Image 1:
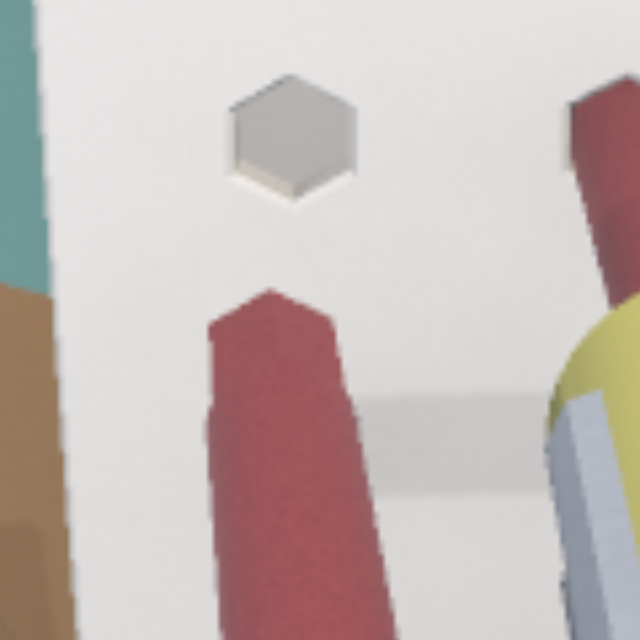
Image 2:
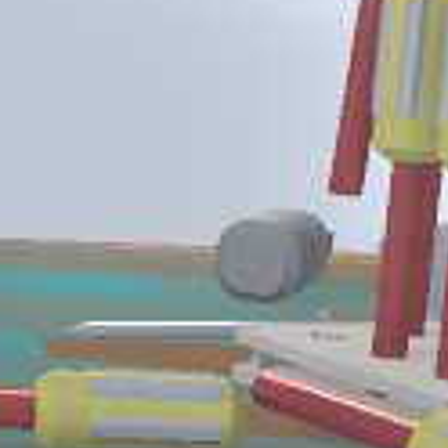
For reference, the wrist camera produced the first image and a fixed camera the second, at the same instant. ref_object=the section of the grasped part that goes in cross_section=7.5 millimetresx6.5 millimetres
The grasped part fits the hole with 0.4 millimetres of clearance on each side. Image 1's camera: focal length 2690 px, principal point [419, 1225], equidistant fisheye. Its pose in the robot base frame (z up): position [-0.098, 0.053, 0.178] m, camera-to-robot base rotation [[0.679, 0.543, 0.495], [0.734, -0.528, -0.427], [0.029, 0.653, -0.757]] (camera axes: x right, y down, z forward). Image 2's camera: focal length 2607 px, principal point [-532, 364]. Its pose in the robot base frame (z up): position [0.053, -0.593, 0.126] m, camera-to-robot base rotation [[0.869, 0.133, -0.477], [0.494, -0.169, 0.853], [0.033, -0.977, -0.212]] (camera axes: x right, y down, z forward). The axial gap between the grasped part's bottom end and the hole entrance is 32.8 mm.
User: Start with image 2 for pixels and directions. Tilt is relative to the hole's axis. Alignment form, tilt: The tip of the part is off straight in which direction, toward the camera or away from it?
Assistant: The tip is off straight by 2° toward the camera.

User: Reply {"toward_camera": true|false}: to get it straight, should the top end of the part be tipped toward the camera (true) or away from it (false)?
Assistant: {"toward_camera": true}

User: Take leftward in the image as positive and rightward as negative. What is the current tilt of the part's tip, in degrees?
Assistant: 3°

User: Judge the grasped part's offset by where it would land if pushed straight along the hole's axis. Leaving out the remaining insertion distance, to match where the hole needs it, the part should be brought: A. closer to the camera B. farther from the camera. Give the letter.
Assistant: B
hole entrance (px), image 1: [291, 142]
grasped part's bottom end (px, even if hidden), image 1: [271, 350]
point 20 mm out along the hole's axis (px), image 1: [287, 248]
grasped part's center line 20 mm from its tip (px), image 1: [292, 515]
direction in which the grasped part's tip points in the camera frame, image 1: [-0.10, -0.66, 0.75]
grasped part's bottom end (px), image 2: [344, 194]
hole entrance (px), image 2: [329, 335]
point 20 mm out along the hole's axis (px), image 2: [338, 249]
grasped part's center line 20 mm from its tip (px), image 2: [359, 106]
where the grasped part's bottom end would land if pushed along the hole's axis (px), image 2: [329, 336]
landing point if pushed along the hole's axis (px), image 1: [281, 159]

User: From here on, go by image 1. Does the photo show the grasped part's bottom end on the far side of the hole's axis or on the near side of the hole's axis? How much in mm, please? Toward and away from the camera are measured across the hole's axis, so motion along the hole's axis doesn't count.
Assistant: 1.2 mm to the far side

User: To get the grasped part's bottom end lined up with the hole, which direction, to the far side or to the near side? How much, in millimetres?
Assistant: 1.2 mm to the near side

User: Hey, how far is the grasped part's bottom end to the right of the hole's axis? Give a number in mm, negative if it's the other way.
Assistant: -0.6
